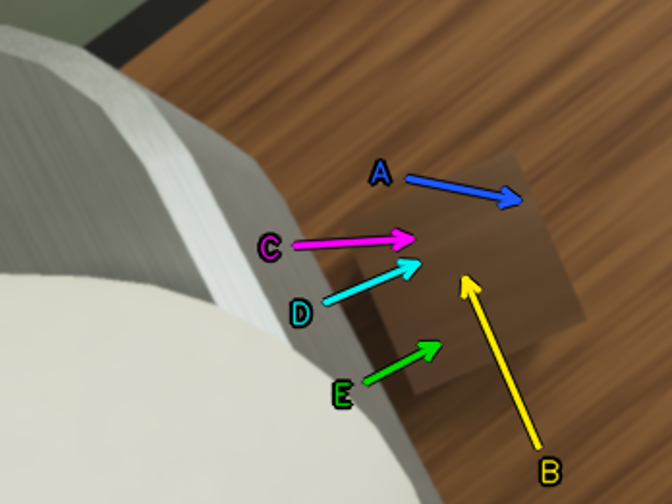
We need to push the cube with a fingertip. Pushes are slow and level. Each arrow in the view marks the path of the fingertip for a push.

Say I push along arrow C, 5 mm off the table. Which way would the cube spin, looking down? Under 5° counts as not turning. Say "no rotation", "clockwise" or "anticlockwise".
clockwise
